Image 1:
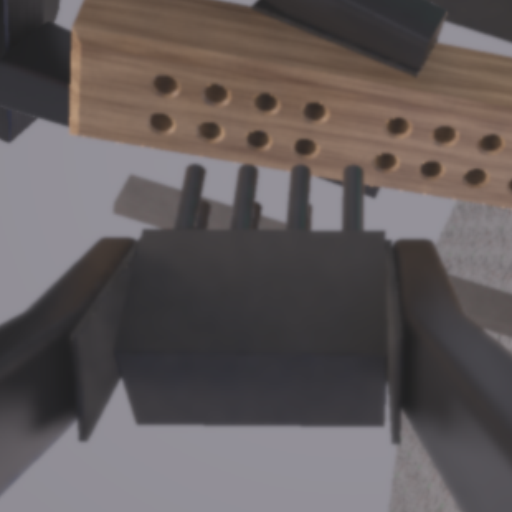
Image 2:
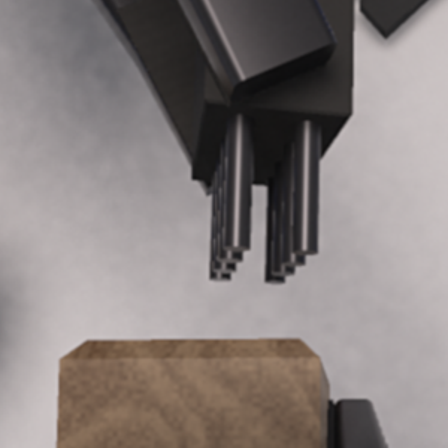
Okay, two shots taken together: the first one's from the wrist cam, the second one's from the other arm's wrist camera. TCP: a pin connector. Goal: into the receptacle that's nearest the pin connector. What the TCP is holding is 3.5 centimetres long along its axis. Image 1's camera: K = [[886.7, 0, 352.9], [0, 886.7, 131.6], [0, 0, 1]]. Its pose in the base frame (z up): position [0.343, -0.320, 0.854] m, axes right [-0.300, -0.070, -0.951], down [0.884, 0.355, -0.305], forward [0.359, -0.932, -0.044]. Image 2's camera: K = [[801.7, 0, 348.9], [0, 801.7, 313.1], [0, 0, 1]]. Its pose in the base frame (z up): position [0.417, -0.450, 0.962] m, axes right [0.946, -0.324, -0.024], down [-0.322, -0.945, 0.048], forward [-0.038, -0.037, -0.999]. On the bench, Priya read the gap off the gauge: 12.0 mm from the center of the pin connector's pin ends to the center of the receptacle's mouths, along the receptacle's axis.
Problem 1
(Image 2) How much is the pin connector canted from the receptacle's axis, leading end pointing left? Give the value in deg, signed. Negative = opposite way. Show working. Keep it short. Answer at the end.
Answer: Leading end at (258, 267)
20 mm back along its center line: (262, 120)
If it were straight, that would be at (258, 120)
The difference has a component of 3.3 px right
At about 7.52 px/mm, that's 3.3 / 7.52 = 0.4 mm
Its tail end leans asin(0.4 / 20) = 1° that way, so its leading end points left
So: 1
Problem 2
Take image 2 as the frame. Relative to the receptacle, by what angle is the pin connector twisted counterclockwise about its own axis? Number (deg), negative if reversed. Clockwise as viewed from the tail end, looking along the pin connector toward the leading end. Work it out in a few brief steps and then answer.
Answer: Across its leading end, its midline runs from (216, 265) to (298, 270)
Matched to the receptacle, that would run from (217, 267) to (299, 268)
So it's rolled about 13° counterclockwise
So: 13
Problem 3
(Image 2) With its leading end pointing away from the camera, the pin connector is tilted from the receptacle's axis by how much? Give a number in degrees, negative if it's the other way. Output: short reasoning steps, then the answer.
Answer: Leading end at (258, 267)
20 mm back along its center line: (262, 120)
If it were straight, that would be at (258, 120)
The difference has a component of 0.0 px away from the camera
At about 2.62 px/mm, that's 0.0 / 2.62 = 0.0 mm
Its tail end leans asin(0.0 / 20) = 0° that way
So: 0
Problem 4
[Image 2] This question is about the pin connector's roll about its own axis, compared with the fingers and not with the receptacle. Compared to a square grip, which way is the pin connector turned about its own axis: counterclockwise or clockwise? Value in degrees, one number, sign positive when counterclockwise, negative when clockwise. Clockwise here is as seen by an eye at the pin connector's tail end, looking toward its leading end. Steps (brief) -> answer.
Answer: Across its leading end, its midline runs from (216, 265) to (298, 270)
Square in the fingers, that would run from (216, 265) to (298, 270)
So it's rolled about 0°
So: 0
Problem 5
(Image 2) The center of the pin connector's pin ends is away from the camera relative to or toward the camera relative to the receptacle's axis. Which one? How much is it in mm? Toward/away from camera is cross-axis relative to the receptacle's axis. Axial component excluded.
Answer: Away, 7.4 mm
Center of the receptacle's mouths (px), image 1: (237, 118)
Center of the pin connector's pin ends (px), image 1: (276, 189)
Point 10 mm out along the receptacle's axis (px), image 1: (230, 160)
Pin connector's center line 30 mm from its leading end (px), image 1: (259, 355)
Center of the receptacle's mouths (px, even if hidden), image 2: (229, 356)
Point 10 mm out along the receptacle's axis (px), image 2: (230, 273)
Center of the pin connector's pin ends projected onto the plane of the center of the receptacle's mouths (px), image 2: (257, 359)
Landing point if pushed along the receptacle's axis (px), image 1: (281, 138)
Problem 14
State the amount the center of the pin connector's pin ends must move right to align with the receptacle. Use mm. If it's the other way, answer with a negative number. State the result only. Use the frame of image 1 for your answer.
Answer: -7.6
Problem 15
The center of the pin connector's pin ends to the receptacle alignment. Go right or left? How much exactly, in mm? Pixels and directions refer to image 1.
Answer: Left, 7.6 mm
